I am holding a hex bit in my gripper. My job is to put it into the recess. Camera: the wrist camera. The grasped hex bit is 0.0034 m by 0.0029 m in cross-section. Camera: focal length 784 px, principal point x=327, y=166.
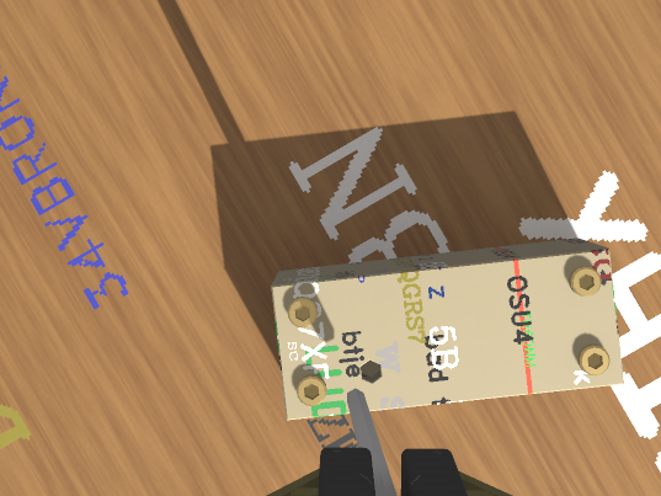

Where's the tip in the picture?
x=355, y=397
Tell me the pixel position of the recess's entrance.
x=370, y=371
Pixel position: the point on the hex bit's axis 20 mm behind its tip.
x=366, y=435
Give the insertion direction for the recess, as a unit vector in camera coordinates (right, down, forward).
[0.02, -0.01, 1.00]
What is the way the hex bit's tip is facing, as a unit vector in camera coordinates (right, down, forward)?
[-0.05, 0.00, 1.00]
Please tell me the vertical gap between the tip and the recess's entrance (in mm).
7
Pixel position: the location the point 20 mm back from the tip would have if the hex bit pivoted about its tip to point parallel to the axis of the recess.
x=357, y=436
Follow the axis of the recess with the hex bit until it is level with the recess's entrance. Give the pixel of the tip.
x=354, y=385
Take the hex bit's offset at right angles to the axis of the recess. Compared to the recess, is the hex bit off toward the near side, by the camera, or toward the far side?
Toward the far side, 2 mm.
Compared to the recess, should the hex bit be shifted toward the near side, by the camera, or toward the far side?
Toward the near side, 2 mm.
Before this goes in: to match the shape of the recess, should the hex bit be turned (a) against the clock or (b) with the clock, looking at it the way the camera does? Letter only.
a
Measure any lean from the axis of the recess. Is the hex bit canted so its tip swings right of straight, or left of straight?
Left
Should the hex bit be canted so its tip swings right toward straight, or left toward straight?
Right
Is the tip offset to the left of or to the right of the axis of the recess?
left
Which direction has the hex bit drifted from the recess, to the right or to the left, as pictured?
It has drifted to the left.
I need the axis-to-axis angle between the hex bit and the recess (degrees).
4
